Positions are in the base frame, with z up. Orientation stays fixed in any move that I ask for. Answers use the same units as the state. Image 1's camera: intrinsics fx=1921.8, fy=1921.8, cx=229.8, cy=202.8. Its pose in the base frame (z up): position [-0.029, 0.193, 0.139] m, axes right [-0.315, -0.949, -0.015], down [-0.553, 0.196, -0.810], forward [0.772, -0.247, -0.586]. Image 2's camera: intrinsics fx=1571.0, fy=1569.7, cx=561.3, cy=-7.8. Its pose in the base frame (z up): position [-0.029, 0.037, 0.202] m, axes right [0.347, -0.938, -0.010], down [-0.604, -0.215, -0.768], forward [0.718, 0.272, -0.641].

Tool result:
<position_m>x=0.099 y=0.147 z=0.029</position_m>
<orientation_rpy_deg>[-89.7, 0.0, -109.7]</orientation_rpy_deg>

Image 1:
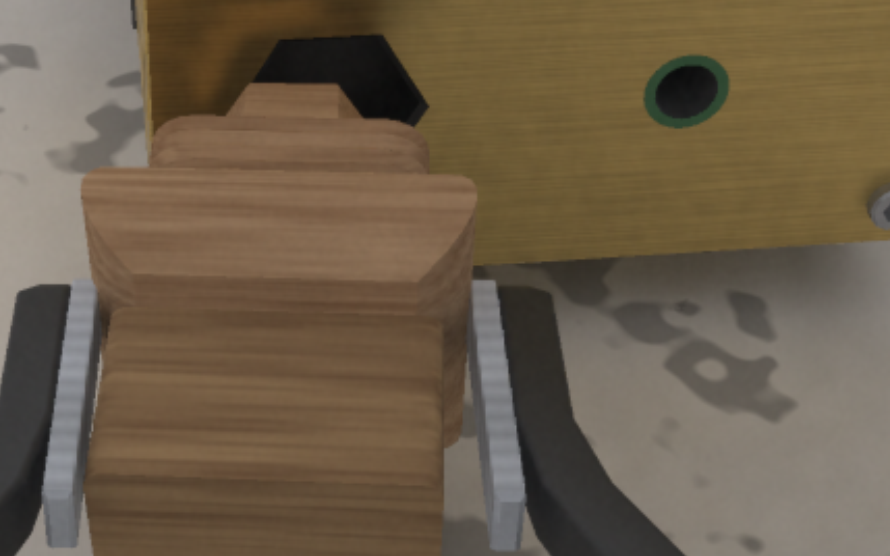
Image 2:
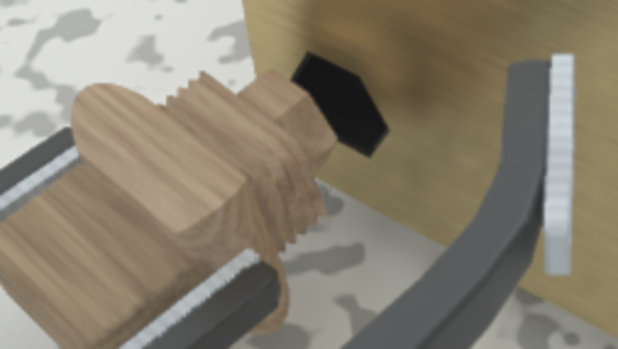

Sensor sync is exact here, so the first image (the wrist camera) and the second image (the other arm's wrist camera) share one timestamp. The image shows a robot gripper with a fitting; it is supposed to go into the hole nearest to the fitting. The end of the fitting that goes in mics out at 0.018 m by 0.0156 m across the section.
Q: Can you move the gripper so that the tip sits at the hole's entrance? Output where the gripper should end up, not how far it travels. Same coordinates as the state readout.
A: x=0.102 y=0.142 z=0.029

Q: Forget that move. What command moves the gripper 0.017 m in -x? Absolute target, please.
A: x=0.082 y=0.147 z=0.029

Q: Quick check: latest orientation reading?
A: [-89.7, 0.0, -109.7]
